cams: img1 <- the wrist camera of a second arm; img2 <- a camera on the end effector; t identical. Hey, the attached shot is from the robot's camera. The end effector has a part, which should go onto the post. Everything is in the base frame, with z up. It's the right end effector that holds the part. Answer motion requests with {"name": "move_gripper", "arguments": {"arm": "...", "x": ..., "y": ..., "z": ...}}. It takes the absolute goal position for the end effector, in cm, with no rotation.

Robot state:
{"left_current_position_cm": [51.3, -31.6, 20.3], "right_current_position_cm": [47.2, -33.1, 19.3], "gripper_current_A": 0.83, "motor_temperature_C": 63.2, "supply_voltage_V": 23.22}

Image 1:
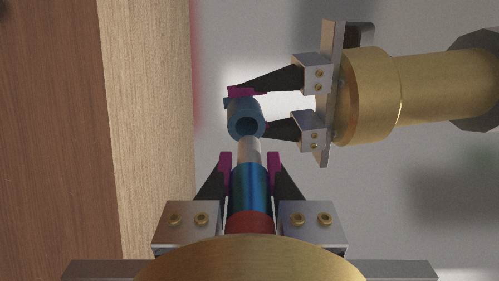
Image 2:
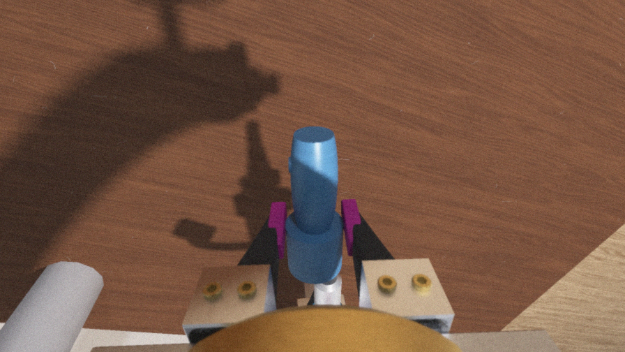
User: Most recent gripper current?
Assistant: 0.83 A
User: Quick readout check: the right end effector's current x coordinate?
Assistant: 47.2 cm
